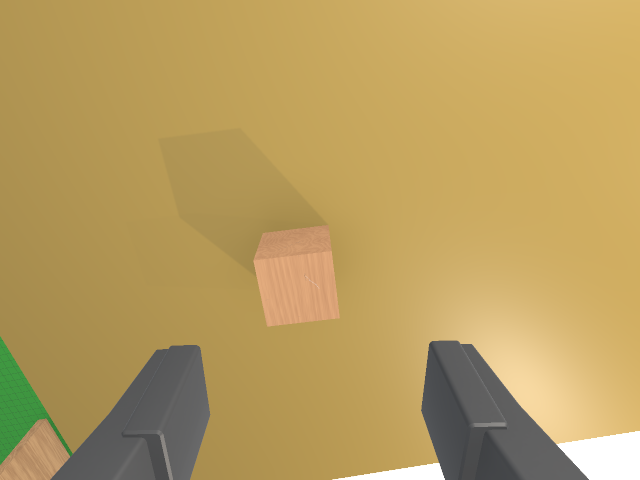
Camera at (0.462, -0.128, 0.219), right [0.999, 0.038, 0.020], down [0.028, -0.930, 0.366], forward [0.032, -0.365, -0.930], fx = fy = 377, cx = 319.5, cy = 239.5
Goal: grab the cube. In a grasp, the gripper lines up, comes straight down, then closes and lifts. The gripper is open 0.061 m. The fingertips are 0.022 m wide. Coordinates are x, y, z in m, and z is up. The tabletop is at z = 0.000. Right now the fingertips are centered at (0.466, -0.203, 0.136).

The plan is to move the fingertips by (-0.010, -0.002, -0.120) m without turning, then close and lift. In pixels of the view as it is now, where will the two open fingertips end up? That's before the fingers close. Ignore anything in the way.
(243, 235) and (349, 234)

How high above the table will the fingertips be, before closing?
0.016 m

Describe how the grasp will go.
It's held firmly, and lifts cleanly.
